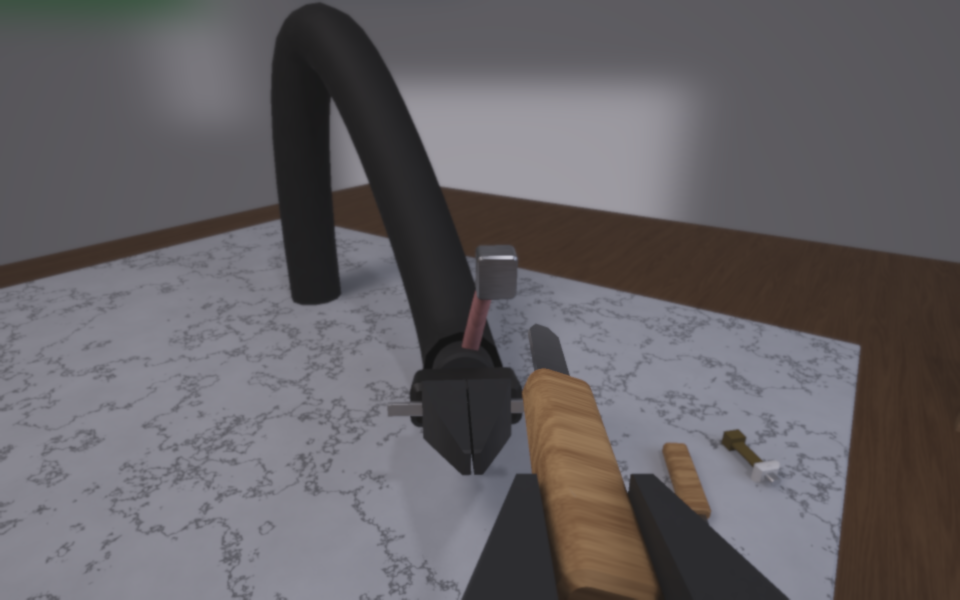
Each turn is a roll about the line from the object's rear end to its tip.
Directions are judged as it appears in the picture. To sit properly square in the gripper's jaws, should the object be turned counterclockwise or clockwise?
Counterclockwise
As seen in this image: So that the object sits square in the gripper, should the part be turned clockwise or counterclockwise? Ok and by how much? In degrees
19.4 deg counterclockwise
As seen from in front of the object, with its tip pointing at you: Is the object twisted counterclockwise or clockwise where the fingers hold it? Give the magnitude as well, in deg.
19.4 deg counterclockwise
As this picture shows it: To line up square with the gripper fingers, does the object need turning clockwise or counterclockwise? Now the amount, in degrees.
19.4 deg counterclockwise
